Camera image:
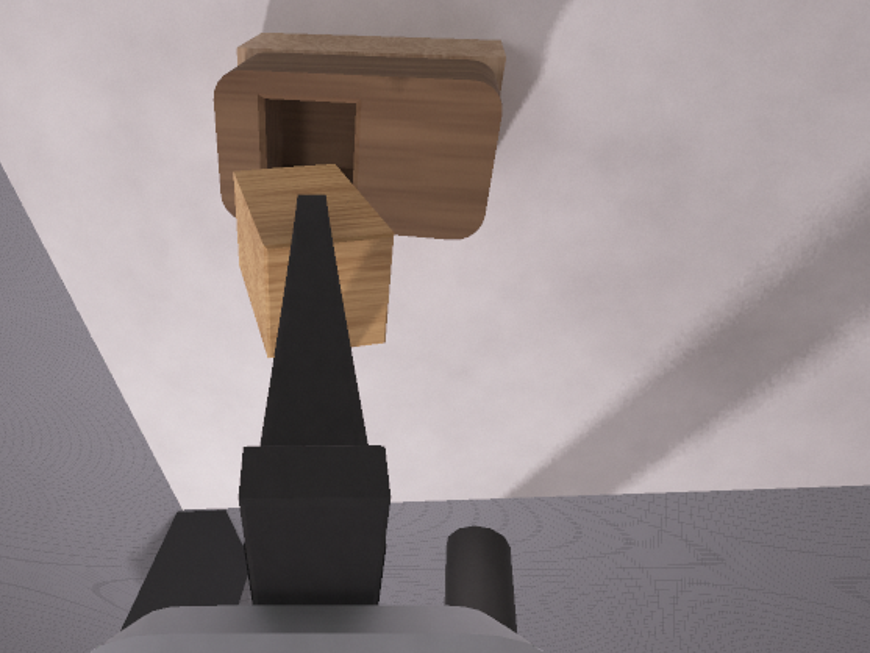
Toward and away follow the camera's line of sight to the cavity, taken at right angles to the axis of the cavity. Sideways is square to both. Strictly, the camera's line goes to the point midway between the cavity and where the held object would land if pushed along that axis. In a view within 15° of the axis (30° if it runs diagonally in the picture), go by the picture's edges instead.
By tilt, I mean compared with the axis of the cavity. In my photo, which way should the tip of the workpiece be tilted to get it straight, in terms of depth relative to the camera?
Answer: Toward the camera

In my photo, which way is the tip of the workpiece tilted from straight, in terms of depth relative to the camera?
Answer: Away from the camera

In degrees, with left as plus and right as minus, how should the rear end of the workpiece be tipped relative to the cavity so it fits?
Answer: +20°

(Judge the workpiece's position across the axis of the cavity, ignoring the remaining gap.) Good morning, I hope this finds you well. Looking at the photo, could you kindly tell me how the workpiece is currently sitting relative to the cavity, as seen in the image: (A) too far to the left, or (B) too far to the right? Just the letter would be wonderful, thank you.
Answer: B

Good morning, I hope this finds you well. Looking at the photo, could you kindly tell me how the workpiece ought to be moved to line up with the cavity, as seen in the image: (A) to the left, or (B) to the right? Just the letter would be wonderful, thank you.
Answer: A

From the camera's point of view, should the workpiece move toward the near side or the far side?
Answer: Toward the near side.

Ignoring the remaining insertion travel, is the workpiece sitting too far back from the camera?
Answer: Yes.
